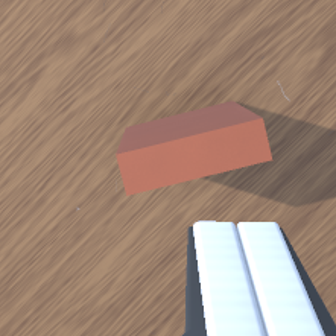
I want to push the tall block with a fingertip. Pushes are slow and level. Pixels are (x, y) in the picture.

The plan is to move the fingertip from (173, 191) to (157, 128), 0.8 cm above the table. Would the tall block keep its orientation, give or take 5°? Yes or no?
No
